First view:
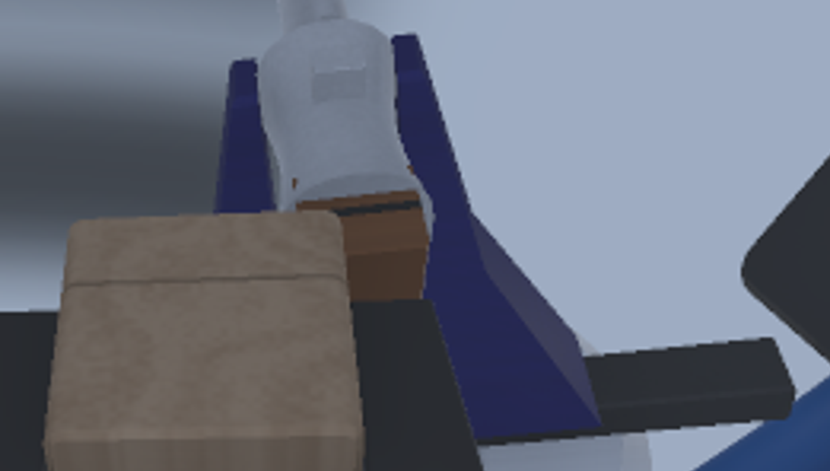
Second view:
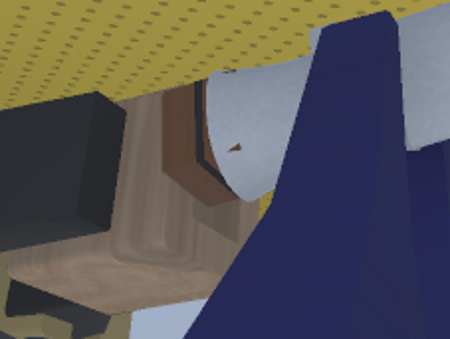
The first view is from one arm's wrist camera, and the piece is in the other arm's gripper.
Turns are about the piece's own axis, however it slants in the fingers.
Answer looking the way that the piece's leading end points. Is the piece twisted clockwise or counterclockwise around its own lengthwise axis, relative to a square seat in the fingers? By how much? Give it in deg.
5° counterclockwise
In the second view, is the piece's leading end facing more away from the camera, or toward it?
Away
